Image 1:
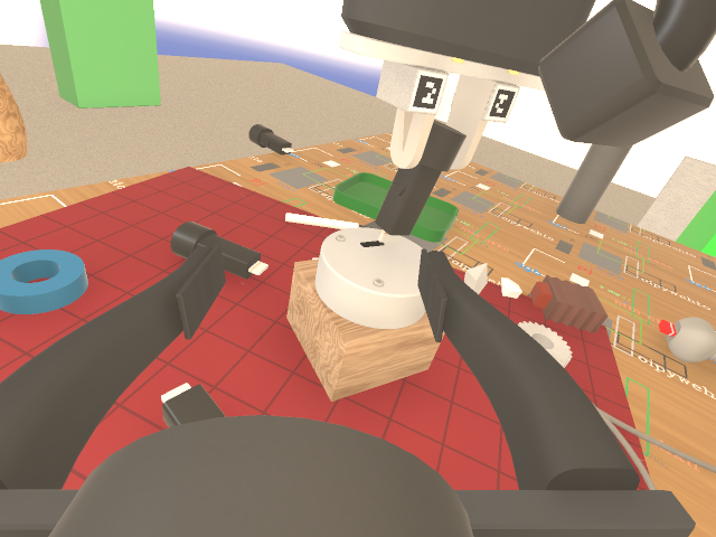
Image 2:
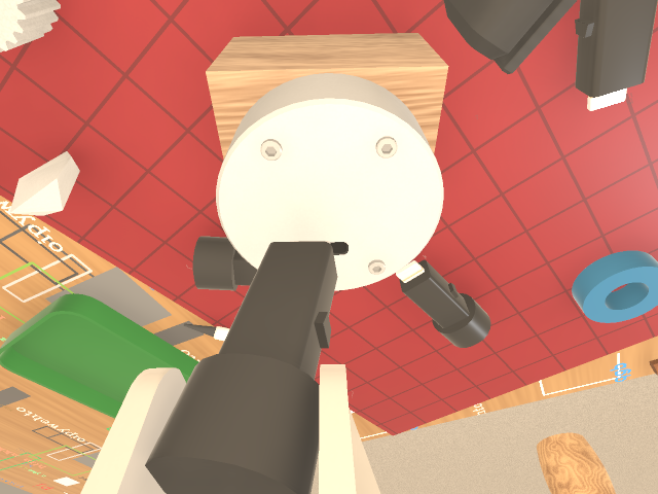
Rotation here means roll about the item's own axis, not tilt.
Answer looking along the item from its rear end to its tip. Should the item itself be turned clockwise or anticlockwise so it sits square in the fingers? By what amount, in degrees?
7° clockwise

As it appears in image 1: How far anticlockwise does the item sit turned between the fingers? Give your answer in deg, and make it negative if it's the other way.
7

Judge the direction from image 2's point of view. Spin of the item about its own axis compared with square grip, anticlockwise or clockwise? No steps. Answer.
anticlockwise
